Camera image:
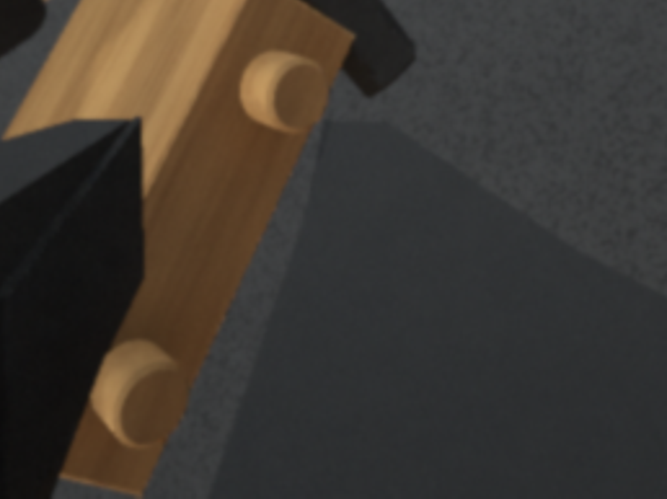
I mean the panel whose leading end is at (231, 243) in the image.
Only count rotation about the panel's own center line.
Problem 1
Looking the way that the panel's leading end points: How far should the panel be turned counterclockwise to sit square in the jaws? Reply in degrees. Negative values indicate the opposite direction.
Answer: +27
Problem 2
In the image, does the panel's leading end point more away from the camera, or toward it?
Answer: Toward
